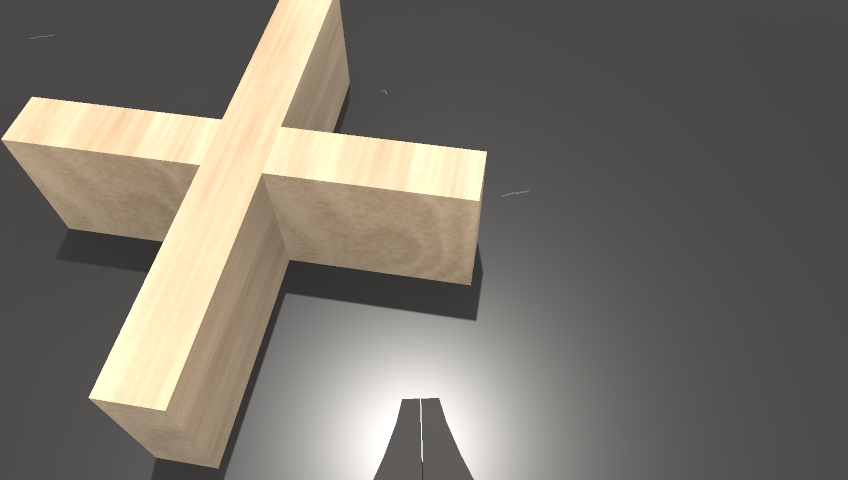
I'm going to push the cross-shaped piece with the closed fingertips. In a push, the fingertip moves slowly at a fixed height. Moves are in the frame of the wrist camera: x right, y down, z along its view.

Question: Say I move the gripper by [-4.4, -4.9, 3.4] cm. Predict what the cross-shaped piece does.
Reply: It slides along with almost no turn.

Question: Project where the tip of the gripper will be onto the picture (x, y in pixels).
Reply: [248, 193]

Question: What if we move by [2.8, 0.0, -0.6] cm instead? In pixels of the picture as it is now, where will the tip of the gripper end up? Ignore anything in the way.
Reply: [568, 433]

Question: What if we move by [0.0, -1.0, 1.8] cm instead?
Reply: [420, 360]

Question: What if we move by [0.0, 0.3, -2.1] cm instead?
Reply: [420, 479]

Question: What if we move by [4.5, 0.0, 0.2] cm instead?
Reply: [643, 421]

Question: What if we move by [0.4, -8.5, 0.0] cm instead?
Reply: [443, 2]
